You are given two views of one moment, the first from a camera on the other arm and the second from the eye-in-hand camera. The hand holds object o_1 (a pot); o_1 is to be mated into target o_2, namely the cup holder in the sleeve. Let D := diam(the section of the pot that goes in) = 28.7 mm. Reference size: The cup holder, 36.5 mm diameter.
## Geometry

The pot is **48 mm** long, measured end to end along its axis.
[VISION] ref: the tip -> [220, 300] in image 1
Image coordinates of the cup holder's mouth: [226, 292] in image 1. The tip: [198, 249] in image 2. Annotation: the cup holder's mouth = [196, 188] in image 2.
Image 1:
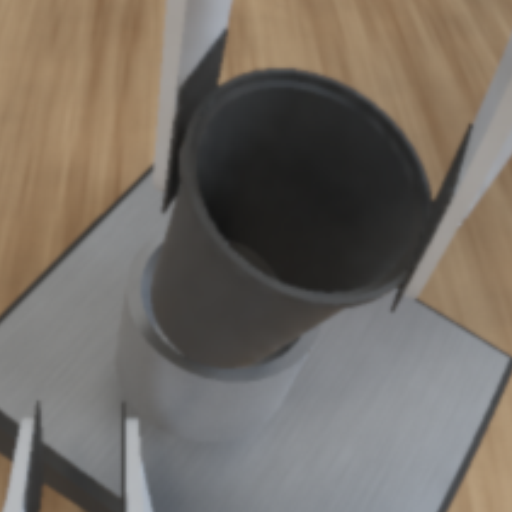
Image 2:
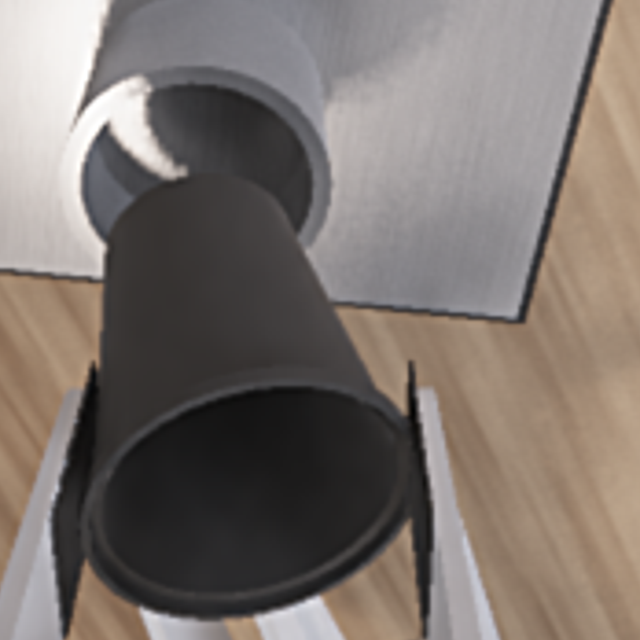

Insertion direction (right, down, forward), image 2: [-0.04, -0.42, 0.91]

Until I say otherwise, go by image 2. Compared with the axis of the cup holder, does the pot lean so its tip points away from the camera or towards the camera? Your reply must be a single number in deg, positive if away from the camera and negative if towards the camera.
-5

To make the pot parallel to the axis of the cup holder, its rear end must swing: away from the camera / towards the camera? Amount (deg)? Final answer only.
Towards, 5°
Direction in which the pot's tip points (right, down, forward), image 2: [-0.22, -0.49, 0.84]
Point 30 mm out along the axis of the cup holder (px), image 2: [186, 305]

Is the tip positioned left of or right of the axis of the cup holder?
Right

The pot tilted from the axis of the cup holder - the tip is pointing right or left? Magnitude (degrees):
Left, 11°
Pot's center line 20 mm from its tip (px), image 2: [218, 340]
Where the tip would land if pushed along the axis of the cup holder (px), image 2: [200, 226]
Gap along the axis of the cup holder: 6.6 mm

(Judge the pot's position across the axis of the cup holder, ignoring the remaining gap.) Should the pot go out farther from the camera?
No
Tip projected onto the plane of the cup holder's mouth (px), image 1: [214, 317]
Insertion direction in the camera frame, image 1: [-0.08, 0.65, 0.76]
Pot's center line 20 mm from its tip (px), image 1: [253, 257]
